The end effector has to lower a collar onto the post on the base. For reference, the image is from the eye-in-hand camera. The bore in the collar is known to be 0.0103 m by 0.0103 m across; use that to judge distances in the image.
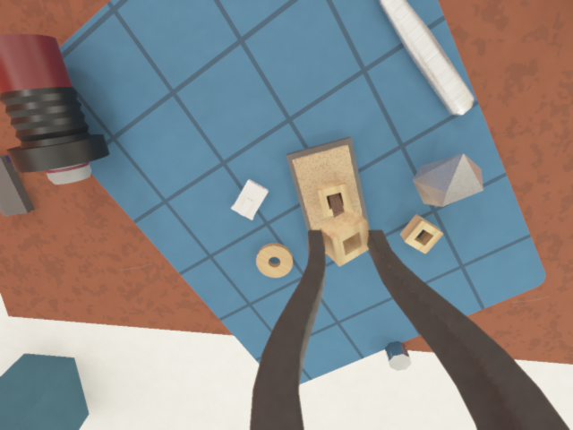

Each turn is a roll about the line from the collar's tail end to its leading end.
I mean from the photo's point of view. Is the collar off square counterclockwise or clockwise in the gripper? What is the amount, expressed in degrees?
16° counterclockwise

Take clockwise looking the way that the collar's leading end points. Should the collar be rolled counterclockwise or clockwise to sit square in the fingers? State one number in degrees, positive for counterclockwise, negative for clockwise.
-16

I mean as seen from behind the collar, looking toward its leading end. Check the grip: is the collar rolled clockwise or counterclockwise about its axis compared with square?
Counterclockwise
